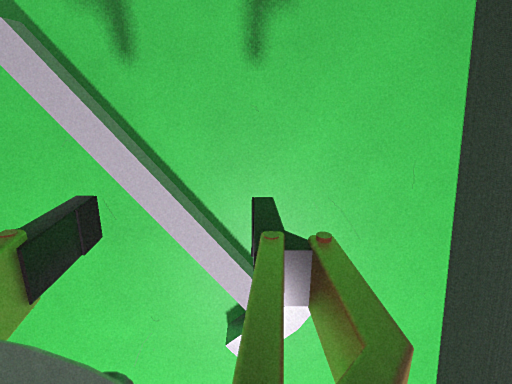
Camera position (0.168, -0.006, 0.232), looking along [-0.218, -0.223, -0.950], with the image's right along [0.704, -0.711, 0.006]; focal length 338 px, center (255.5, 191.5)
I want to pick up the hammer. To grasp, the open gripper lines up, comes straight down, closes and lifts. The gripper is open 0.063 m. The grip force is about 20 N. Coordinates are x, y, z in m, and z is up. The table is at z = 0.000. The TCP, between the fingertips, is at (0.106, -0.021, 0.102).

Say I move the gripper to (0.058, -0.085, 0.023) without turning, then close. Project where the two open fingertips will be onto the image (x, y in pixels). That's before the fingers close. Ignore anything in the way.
(180, 278) and (268, 278)

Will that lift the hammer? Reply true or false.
false

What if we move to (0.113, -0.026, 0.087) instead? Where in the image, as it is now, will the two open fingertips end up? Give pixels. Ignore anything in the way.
(130, 202) and (268, 203)
